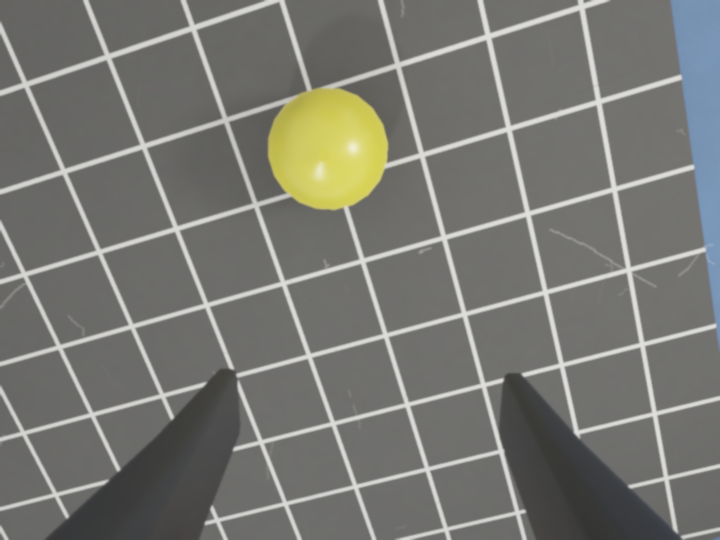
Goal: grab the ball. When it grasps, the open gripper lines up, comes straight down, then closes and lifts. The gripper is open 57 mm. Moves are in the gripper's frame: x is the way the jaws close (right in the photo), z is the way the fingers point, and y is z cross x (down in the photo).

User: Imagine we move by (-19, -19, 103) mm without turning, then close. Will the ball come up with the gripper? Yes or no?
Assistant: No
